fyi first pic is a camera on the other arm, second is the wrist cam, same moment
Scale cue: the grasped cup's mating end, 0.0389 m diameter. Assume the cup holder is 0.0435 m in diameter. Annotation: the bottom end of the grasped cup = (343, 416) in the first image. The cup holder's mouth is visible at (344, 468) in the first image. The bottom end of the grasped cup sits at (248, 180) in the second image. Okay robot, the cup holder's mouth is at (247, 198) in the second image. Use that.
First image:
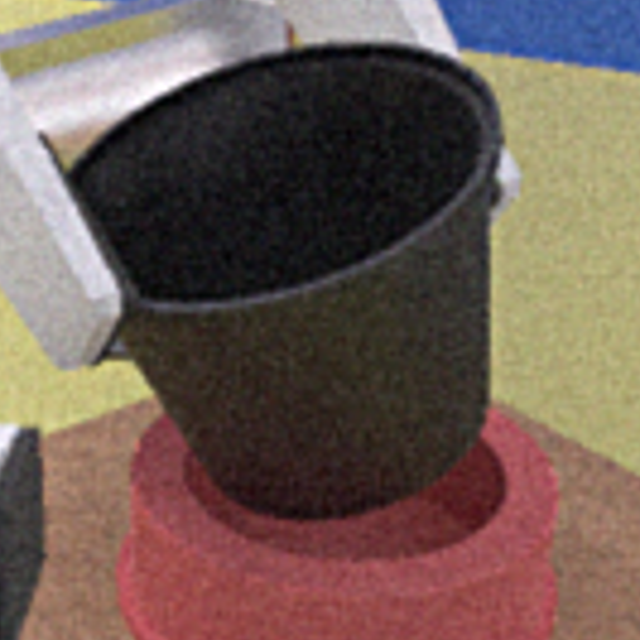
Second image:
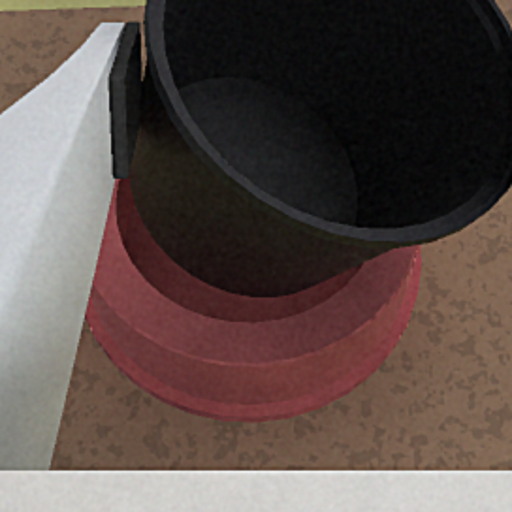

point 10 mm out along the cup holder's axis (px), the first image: (350, 402)
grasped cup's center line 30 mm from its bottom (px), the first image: (287, 228)
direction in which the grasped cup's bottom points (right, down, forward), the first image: [0.26, 0.71, 0.66]
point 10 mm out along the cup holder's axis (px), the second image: (248, 166)
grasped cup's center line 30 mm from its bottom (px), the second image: (322, 83)
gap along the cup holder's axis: 7 mm
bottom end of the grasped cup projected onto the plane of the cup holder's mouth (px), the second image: (248, 203)
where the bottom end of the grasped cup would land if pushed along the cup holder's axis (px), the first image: (340, 465)
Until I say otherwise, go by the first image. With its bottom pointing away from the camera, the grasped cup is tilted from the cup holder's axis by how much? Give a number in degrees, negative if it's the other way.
11
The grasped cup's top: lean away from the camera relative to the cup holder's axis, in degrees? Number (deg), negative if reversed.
-11
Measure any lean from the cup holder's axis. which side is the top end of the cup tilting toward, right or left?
left
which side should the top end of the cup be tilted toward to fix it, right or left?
right
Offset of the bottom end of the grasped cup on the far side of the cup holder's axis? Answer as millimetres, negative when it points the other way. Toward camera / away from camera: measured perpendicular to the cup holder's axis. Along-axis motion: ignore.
1
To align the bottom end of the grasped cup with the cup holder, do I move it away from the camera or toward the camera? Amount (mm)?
toward, 1 mm
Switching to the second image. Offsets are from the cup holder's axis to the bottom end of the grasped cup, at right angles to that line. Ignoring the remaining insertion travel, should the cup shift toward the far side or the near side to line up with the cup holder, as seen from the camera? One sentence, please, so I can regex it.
It should shift toward the far side.
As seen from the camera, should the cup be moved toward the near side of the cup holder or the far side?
far
